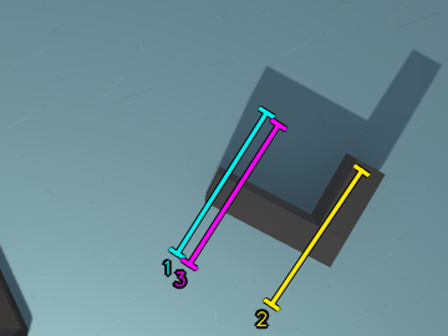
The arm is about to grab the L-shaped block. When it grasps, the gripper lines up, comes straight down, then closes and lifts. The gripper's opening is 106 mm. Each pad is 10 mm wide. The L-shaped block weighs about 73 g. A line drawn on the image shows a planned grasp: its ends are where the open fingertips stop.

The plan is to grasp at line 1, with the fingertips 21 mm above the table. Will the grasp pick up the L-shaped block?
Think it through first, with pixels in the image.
Open fingertips: [177, 253] and [266, 112]
Way in: clear.
The fingers overlap it by 10 mm from their tips.
Width at the pads: 19 mm
Once gripped, the pads press on it head-on.
Weight: about 73 g
Center of mass: [298, 208], 54 mm horizontally from the middle of where it's gripped
The pads can hold that.
Answer: Yes
